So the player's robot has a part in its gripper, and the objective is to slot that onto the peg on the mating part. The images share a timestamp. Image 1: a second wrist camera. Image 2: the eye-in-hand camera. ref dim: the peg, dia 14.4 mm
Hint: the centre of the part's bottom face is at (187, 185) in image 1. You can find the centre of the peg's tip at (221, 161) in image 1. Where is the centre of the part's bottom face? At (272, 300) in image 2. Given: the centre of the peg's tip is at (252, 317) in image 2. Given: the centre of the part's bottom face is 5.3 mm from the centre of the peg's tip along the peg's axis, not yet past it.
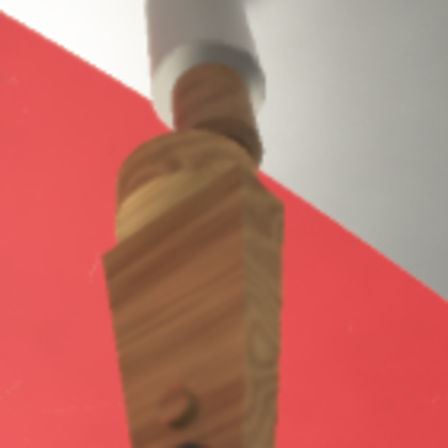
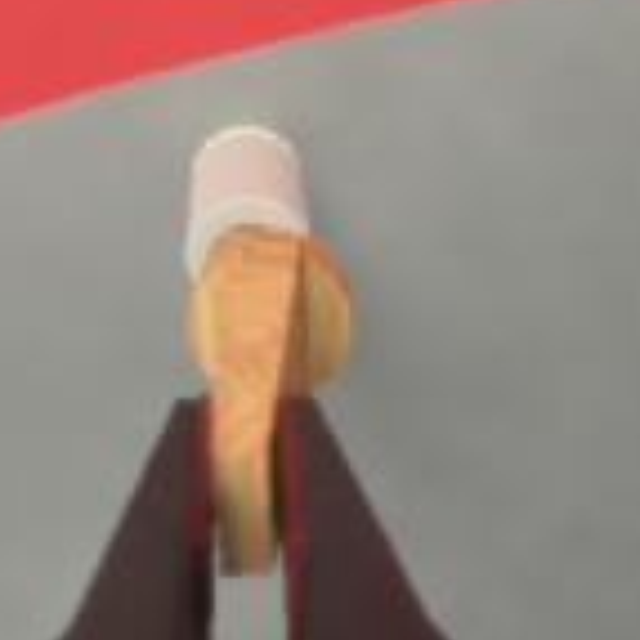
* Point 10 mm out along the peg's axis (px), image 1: (227, 197)
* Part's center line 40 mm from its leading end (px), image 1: (200, 395)
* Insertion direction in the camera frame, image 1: [0.05, -0.71, 0.71]
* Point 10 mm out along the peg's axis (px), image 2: (253, 347)
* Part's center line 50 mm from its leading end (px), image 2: (250, 462)
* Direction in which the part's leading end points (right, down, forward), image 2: [0.10, -0.42, 0.90]
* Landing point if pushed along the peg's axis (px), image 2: (271, 286)
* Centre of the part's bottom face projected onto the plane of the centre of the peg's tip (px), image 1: (185, 166)

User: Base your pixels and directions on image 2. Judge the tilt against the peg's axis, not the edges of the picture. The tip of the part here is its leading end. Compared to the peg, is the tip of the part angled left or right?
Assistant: Right.

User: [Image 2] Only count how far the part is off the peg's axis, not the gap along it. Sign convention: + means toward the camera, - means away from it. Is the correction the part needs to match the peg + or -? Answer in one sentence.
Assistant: The correction is -.

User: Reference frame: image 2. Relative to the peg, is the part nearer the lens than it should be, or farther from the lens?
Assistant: Nearer

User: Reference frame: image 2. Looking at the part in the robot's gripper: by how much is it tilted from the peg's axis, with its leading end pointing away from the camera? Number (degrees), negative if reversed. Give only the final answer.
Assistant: 4.6

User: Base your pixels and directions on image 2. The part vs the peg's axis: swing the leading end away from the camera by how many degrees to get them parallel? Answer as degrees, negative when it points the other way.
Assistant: -4.6

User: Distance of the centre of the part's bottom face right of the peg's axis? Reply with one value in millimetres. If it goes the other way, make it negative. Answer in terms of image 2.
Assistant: 3.1

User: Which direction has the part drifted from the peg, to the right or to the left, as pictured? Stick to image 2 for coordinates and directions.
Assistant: It has drifted to the right.
